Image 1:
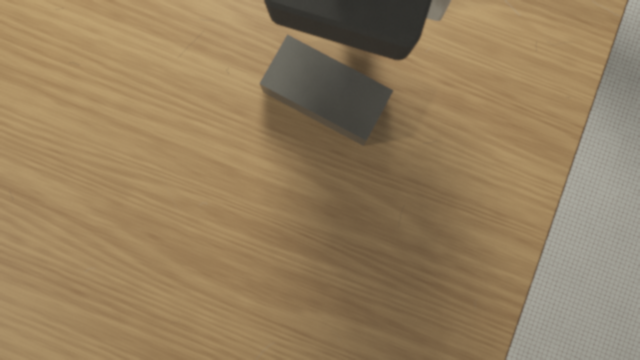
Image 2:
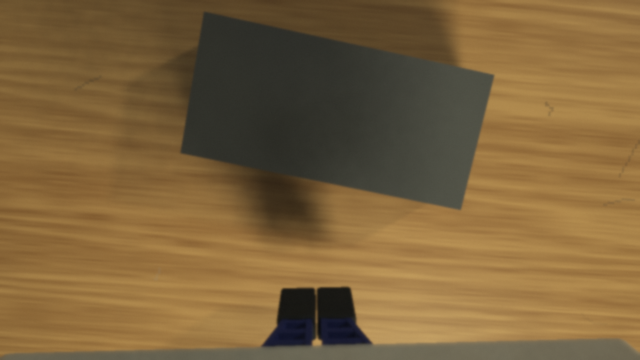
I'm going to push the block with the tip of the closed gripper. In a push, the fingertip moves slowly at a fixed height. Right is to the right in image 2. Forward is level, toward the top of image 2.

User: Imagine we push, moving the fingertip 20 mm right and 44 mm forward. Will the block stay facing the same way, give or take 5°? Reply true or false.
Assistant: false
